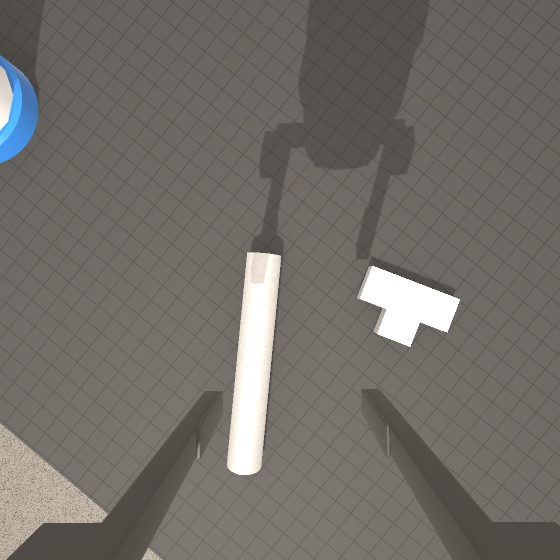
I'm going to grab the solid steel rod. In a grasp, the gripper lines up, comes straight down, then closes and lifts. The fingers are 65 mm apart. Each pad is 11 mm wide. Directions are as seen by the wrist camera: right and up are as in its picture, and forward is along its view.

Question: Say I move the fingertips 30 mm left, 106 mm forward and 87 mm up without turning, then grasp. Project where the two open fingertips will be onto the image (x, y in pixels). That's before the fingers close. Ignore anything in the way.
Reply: [207, 243] and [290, 241]

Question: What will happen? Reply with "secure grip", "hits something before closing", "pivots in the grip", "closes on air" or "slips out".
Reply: closes on air
